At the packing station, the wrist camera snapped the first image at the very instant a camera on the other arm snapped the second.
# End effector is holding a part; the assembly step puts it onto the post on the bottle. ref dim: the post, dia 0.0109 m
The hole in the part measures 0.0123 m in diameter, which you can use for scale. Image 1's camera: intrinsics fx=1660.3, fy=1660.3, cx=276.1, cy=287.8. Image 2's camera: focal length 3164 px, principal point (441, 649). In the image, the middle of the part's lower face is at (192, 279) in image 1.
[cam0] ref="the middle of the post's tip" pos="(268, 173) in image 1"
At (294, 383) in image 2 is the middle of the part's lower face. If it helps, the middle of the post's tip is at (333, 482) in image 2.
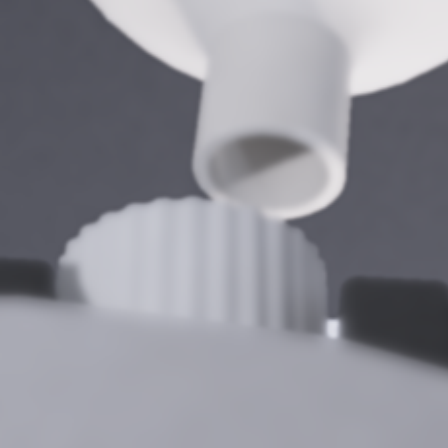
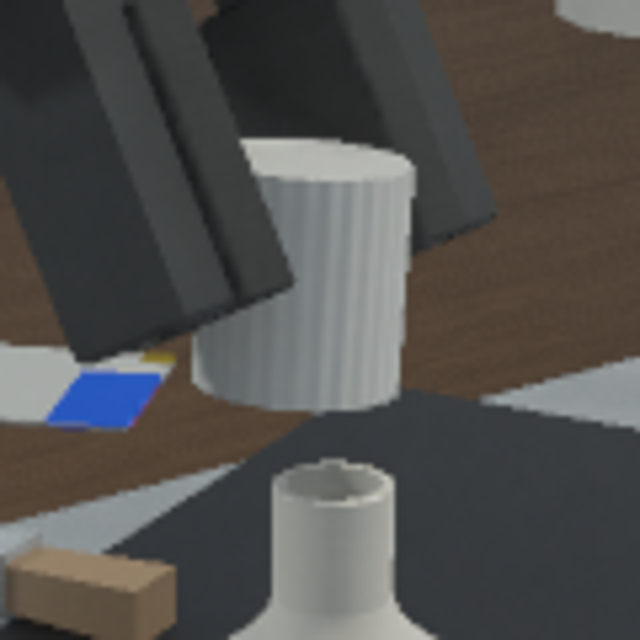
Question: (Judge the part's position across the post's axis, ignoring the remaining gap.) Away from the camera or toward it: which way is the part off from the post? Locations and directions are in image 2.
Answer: toward
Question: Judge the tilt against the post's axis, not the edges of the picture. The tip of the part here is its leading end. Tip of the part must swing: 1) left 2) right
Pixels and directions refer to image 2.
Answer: 2
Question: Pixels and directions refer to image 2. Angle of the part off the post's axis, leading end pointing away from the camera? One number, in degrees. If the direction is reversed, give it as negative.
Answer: -4
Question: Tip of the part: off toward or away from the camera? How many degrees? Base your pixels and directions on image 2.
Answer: Toward, 4°
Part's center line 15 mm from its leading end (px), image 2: (305, 213)
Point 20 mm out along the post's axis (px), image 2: (334, 266)
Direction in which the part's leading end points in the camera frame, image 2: [-0.07, 0.94, 0.34]
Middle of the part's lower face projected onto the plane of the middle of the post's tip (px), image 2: (294, 494)
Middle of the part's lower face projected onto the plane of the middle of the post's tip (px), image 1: (207, 161)
